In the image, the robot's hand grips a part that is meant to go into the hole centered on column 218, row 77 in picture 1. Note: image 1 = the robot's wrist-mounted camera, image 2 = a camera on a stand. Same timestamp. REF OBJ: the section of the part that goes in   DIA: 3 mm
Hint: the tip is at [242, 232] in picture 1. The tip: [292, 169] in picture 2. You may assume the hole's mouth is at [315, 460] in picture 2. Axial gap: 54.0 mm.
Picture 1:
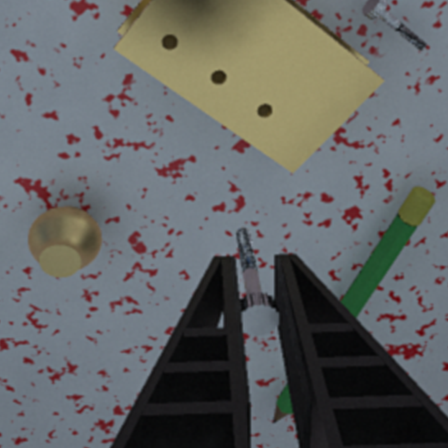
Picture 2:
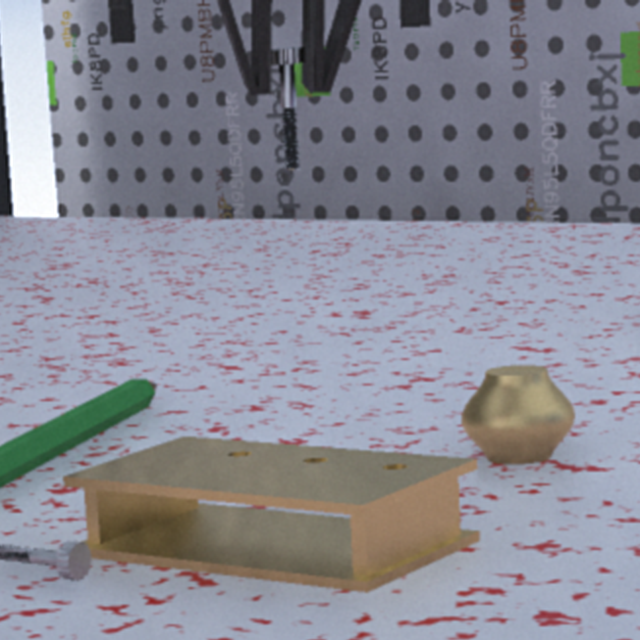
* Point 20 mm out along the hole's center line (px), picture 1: [225, 110]
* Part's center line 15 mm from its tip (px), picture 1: [253, 287]
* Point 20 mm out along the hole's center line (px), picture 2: [309, 355]
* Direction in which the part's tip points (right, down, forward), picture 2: [0.08, 0.97, 0.22]
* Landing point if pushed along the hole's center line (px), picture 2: [307, 449]
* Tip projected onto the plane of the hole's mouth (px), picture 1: [220, 109]
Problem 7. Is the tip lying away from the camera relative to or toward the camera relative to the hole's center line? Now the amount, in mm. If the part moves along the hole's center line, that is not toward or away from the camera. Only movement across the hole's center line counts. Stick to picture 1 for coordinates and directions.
9.9 mm away
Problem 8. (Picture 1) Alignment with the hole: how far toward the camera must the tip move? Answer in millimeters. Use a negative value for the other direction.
9.9
